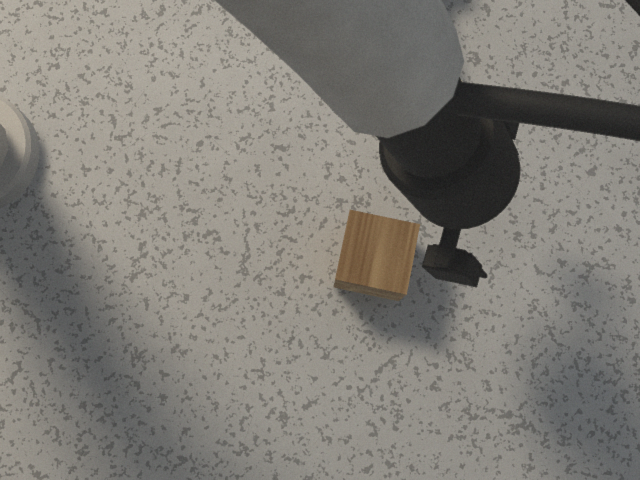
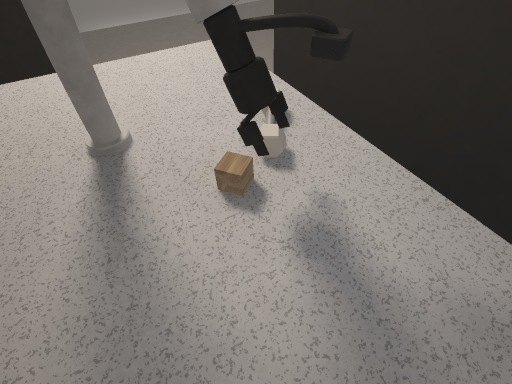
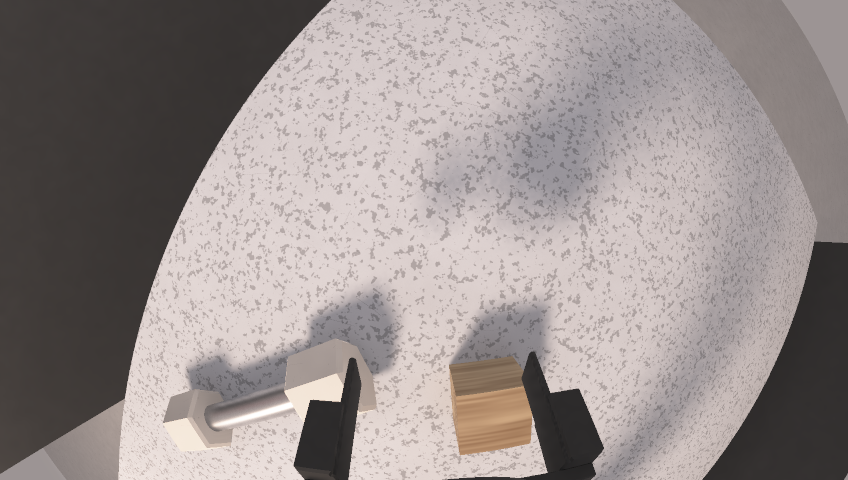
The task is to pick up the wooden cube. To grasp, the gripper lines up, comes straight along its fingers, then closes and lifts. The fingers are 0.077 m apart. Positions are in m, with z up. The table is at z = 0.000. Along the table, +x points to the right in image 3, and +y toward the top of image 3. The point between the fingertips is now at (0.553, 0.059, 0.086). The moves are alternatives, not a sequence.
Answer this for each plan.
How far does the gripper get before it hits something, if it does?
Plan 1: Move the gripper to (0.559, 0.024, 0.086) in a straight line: All the way
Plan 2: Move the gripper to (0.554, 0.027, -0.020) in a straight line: About 0.052 m
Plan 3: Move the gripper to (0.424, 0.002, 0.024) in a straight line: About 0.100 m
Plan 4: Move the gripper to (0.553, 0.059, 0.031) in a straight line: All the way
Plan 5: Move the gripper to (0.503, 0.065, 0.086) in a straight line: All the way
